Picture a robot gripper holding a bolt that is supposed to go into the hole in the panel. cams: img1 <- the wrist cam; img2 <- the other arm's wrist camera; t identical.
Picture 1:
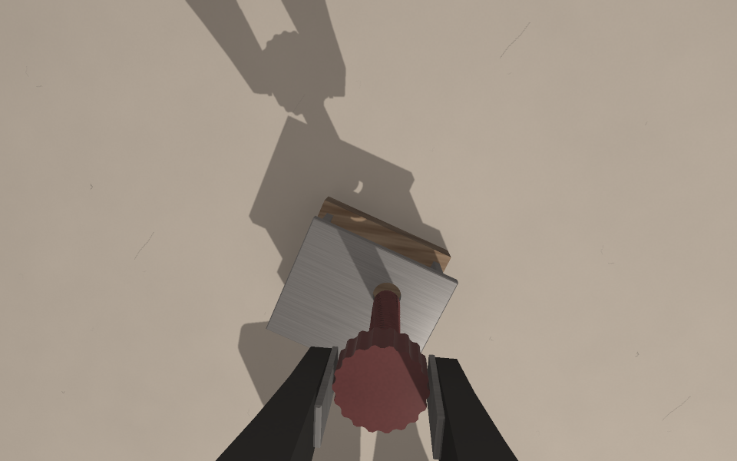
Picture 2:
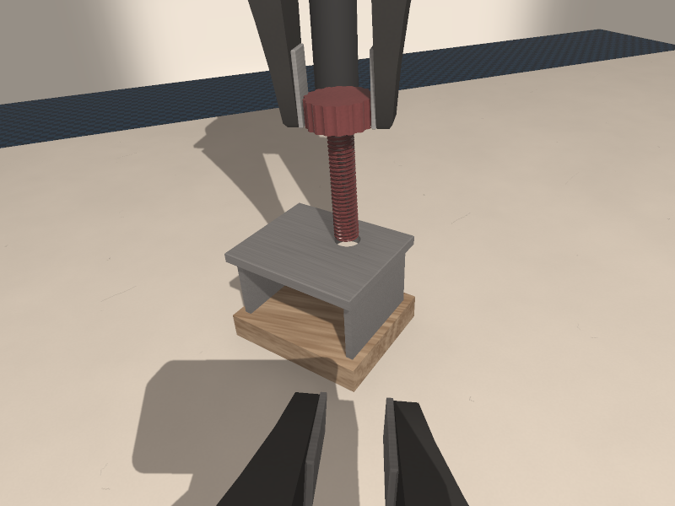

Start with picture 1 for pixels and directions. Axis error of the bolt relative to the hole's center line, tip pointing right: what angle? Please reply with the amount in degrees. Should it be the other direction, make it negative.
1
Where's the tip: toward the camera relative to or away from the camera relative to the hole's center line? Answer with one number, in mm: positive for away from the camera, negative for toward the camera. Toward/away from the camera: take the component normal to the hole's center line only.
1.5
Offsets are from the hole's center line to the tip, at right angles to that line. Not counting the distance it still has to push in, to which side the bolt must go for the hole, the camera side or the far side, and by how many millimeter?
To the camera side, 1.5 mm.
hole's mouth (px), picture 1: [386, 296]
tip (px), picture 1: [386, 302]
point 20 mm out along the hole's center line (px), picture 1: [386, 318]
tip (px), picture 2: [346, 235]
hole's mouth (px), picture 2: [347, 239]
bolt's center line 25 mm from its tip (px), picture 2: [343, 178]
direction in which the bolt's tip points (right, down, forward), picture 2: [0.06, 0.83, 0.55]
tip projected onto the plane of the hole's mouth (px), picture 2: [346, 241]
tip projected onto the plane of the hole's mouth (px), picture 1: [386, 299]
